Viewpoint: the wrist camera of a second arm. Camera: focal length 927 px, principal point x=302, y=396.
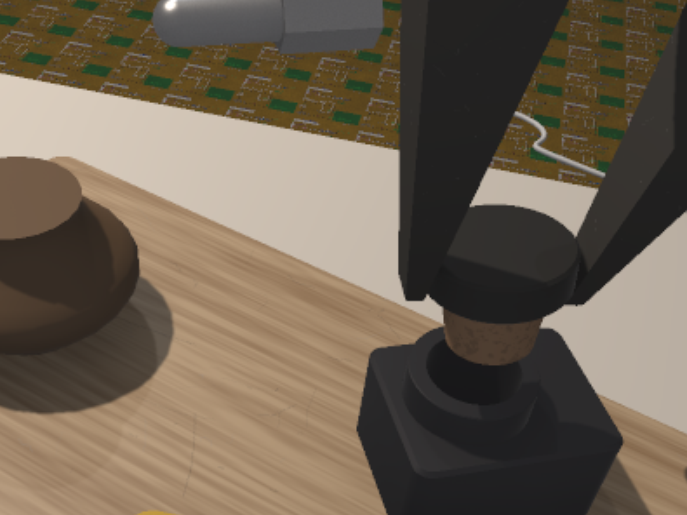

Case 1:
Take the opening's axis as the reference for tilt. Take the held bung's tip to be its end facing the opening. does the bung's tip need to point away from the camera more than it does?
yes
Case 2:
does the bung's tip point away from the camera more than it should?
no
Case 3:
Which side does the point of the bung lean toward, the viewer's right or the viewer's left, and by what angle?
The viewer's right, 8°
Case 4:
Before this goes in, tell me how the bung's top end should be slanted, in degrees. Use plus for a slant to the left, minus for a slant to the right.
-8°
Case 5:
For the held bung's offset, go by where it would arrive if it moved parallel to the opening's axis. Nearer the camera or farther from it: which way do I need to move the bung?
Farther from it.
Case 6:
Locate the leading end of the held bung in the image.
x=489, y=336
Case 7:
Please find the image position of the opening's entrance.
x=474, y=369
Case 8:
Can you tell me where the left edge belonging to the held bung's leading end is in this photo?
x=446, y=328
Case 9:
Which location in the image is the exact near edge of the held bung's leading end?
x=481, y=363
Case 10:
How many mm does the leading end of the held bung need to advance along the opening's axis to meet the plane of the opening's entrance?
22.4 mm
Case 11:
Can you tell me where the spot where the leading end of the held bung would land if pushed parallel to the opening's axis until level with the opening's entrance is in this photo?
x=473, y=388
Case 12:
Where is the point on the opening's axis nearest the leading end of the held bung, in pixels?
x=489, y=317
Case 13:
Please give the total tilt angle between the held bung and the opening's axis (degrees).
8°
